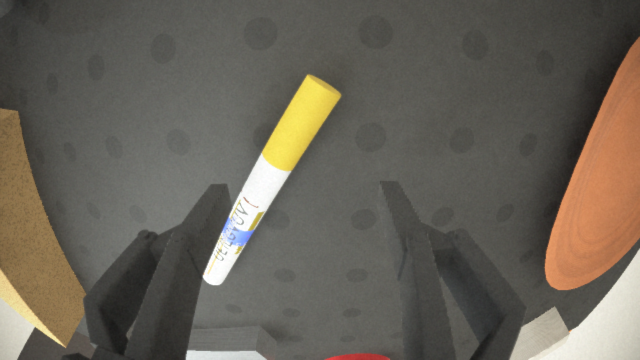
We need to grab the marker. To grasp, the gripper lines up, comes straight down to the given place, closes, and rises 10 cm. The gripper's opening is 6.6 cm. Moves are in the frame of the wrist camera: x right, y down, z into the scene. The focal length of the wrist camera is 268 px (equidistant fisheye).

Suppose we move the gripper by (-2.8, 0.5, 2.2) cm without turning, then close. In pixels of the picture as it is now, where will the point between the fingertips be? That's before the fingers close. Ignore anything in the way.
(251, 202)

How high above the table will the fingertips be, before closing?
0.4 cm

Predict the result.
It's held firmly, and lifts cleanly.

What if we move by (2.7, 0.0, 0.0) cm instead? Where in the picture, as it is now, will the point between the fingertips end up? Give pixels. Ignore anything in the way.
(364, 196)
